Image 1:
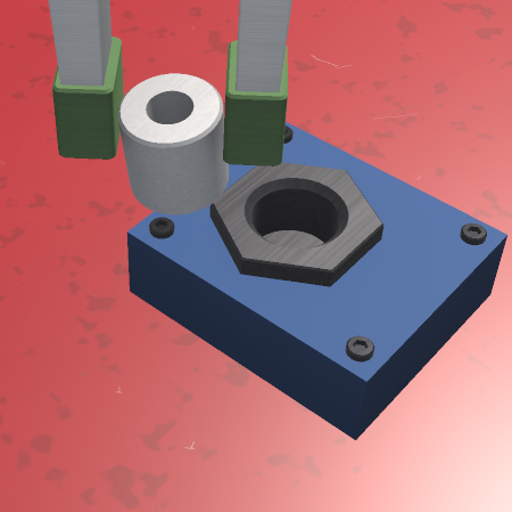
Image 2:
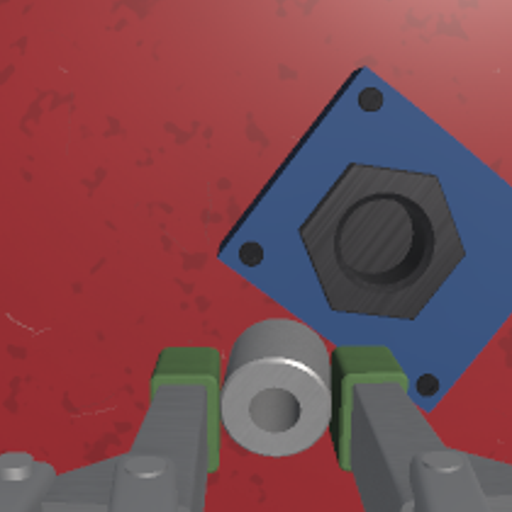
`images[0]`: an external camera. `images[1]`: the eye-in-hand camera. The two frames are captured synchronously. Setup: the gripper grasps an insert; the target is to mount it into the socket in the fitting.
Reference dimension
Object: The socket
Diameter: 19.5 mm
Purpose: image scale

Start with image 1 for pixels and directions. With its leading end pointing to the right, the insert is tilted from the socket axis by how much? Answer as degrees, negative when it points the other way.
+5

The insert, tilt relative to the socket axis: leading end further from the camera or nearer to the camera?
Further

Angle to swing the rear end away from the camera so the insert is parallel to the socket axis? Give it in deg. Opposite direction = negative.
+6

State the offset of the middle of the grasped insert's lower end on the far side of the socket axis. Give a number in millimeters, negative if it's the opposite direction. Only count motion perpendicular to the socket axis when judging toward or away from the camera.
-19.6

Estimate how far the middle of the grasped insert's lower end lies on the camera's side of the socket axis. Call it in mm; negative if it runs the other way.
+19.6
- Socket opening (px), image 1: (296, 212)
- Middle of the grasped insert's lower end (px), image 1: (179, 177)
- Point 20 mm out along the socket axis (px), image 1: (303, 141)
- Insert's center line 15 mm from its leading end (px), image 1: (171, 121)
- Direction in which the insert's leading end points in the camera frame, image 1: [0.11, 0.64, 0.76]
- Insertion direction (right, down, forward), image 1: [0.02, 0.72, 0.70]
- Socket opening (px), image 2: (384, 243)
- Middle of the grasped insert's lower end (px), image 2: (279, 365)
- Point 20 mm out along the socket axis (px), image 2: (403, 260)
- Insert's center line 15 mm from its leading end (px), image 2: (275, 401)
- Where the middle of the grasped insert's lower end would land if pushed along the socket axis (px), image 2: (273, 329)
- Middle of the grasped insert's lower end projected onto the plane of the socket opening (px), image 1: (179, 269)
